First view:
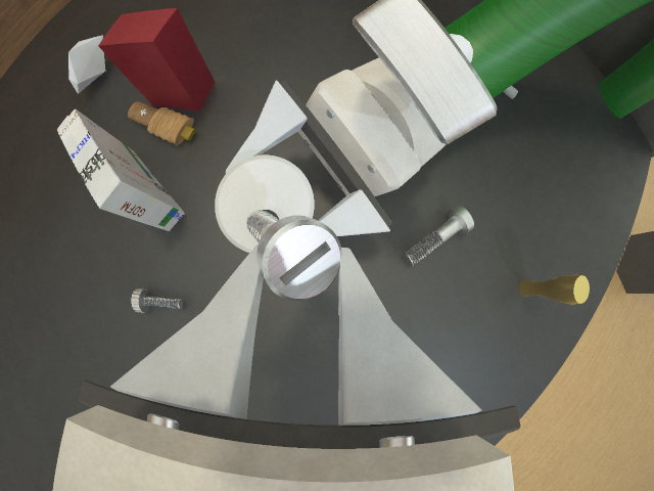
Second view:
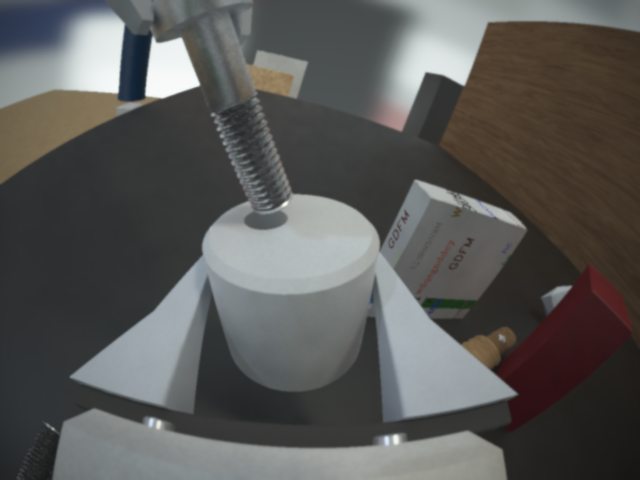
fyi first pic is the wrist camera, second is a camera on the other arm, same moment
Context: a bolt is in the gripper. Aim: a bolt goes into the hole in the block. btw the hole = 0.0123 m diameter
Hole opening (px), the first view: (266, 222)
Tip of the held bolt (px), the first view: (259, 222)
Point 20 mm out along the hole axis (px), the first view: (263, 225)
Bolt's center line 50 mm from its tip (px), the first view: (295, 254)
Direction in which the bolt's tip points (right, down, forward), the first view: [-0.41, -0.24, 0.88]
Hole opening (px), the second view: (265, 218)
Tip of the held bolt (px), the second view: (272, 202)
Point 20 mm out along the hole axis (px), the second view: (261, 147)
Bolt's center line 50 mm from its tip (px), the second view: (203, 22)
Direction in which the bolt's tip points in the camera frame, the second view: [0.25, 0.75, 0.62]
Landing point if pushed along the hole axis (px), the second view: (273, 215)
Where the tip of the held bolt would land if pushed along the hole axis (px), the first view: (260, 222)

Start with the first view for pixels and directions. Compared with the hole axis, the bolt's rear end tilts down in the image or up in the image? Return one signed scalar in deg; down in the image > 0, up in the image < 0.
8

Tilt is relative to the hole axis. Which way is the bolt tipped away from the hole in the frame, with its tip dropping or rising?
rising

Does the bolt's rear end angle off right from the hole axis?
Yes

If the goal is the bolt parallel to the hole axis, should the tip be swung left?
No

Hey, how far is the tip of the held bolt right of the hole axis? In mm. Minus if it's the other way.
-3

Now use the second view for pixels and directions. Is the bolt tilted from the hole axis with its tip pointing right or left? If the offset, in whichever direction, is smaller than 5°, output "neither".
Right

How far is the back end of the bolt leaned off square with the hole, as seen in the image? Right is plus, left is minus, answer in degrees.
-17°
